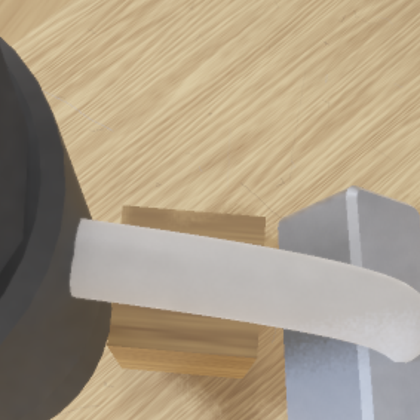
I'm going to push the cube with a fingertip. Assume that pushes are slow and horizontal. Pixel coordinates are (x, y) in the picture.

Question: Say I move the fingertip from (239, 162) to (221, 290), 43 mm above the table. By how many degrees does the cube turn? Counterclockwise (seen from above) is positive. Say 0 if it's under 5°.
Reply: -31
